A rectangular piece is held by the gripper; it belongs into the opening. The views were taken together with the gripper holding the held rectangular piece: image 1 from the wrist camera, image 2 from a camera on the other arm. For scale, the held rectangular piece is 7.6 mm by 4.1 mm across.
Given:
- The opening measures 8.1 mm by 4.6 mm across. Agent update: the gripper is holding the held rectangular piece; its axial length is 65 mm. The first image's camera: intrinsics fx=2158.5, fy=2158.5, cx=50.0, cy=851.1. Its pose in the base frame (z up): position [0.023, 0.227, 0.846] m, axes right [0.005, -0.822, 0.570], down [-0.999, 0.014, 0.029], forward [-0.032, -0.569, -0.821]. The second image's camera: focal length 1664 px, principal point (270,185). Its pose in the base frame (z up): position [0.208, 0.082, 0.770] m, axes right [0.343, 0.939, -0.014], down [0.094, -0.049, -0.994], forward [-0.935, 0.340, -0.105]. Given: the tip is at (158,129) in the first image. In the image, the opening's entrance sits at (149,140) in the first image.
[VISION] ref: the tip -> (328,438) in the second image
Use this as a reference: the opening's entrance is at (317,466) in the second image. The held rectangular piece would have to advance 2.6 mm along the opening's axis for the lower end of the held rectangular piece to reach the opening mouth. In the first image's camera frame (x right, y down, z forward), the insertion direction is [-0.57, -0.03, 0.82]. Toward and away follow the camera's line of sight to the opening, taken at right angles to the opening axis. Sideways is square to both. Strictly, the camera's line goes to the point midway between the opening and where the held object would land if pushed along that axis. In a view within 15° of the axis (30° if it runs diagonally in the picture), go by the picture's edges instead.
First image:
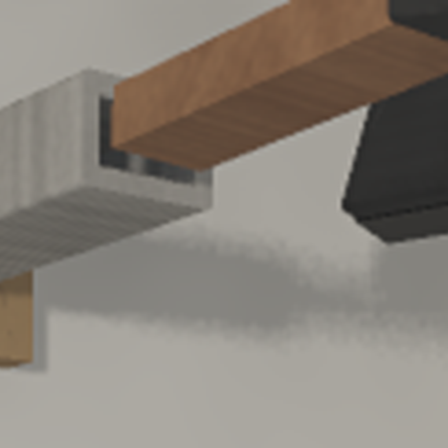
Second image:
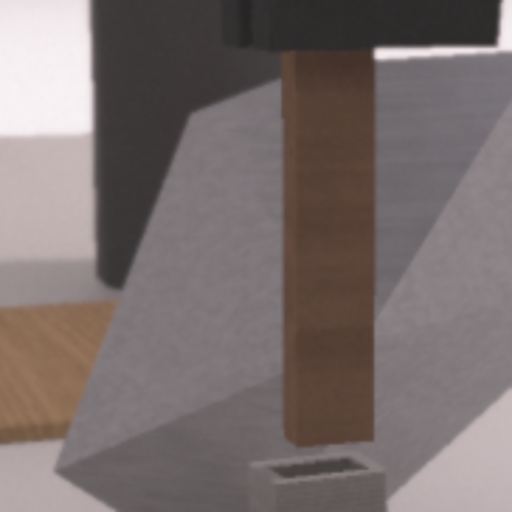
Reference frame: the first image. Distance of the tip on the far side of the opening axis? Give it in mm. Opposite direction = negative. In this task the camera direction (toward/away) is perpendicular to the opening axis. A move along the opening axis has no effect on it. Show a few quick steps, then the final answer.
The first image: tip at (158,129), opening at (149,140)
The second image: tip at (328,438), opening at (317,466)
Let g be the gap along the axis, d the offset away from the first image's camera, and s the offset downward in the first image
s ≈ -0.5 mm
In the first image it looks 0.8 mm out along the axis: 0.65 g + 0.76 d = 0.8
In the second image it looks 2.6 mm out along the axis: 0.96 g - 0.2 d + 0.18 s = 2.6
Solving: g = 2.6 mm, d = -1.1 mm
Answer: -1.1
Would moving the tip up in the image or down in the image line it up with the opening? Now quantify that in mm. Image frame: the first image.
Down, 0.5 mm
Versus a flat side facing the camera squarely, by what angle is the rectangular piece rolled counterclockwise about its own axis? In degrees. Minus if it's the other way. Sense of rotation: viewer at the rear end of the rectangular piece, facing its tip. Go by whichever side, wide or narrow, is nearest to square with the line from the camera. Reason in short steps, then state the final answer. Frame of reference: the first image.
Across its tip, its midline runs from (157,160) to (159,98)
Square to the camera, that would run from (169,159) to (146,99)
So it's rolled about 30° clockwise
Answer: -30
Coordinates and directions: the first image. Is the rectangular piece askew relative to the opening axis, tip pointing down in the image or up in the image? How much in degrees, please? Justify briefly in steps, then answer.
Tip at (158,129)
20 mm back along its center line: (363,38)
If it were straight, that would be at (364,46)
The difference has a component of 7.1 px up in the image
At about 17.63 px/mm, that's 7.1 / 17.63 = 0.4 mm
Its rear end leans asin(0.4 / 20) = 1° that way, so its tip points down in the image
Answer: Down, 1°
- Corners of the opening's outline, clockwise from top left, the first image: (101,95), (196,116), (195,184), (101,164)
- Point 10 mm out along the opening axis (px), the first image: (243,102)
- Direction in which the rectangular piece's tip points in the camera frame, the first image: [-0.57, -0.01, 0.82]
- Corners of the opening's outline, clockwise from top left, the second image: (268,465), (347,456), (366,468), (285,478)
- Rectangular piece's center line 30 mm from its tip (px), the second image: (328,119)
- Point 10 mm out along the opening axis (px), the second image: (316,361)
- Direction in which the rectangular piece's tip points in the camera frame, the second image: [0.01, 0.99, 0.13]
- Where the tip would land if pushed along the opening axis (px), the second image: (329,465)
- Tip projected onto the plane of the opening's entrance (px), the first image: (135,138)
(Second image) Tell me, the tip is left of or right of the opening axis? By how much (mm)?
Right, 1.1 mm
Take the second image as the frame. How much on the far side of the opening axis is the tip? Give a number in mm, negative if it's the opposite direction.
0.5
